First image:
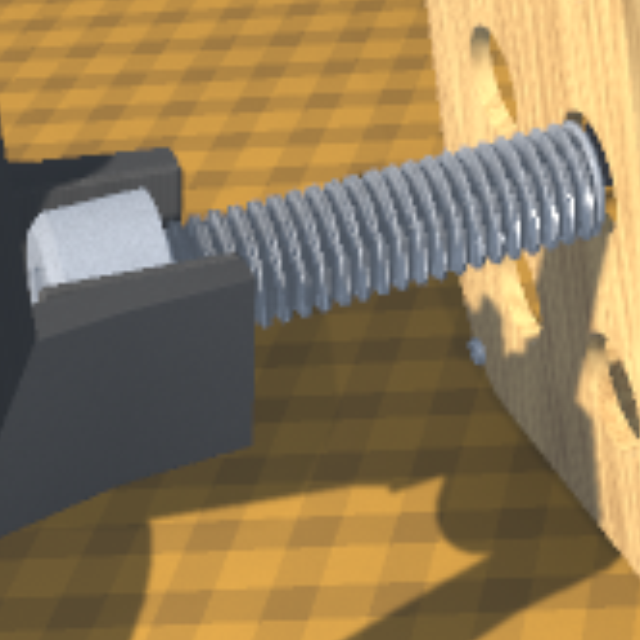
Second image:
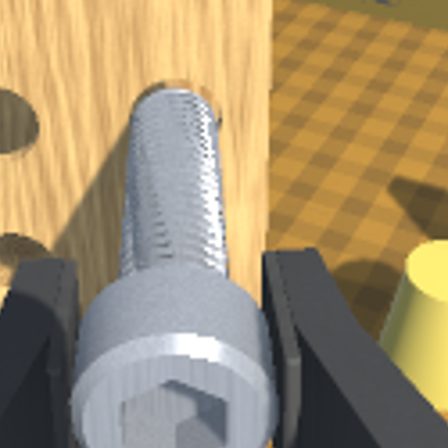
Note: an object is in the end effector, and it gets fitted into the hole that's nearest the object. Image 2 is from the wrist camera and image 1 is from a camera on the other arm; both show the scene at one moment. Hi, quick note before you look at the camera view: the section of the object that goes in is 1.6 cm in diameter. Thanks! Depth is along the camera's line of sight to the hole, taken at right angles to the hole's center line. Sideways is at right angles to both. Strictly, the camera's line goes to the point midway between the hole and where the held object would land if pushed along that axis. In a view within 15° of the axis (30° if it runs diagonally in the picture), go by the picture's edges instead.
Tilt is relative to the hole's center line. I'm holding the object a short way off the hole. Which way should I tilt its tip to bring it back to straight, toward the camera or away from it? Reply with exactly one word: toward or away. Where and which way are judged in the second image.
toward
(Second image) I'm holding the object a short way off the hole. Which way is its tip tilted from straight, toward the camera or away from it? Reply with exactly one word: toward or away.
away
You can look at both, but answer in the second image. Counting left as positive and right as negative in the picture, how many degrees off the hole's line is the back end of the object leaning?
2°
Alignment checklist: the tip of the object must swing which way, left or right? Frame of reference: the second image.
left
